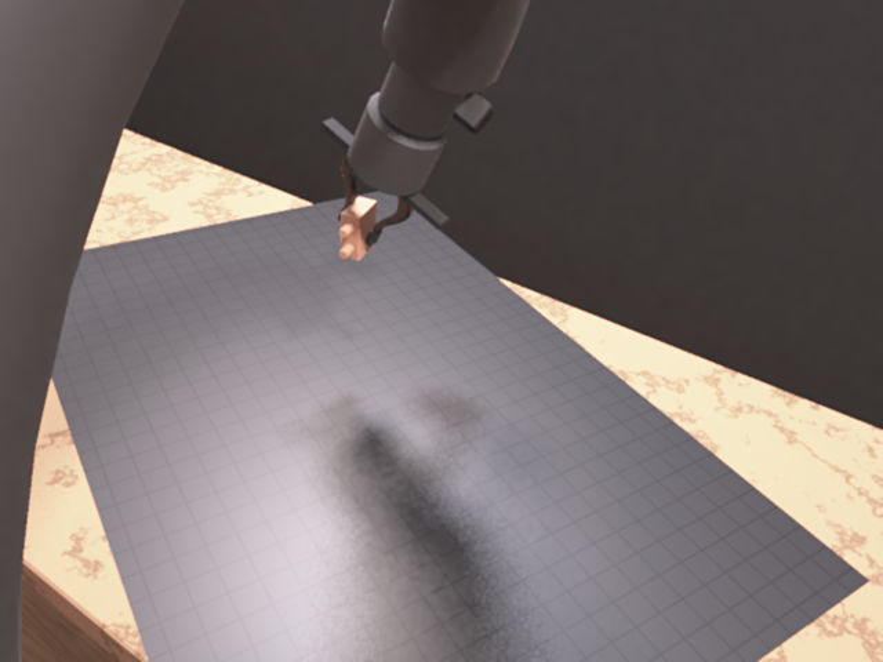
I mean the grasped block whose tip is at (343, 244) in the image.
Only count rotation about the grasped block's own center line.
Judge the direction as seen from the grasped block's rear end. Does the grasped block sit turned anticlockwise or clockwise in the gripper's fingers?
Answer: Clockwise
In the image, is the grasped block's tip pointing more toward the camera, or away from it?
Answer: Toward
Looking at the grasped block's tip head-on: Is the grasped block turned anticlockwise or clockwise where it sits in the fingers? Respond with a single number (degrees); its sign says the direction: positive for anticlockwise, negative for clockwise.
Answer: 23.4
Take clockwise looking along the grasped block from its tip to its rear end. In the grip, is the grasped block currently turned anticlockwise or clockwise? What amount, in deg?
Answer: Anticlockwise, 23.4°
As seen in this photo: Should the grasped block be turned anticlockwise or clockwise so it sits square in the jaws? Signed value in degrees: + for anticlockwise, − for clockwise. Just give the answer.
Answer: -23.4
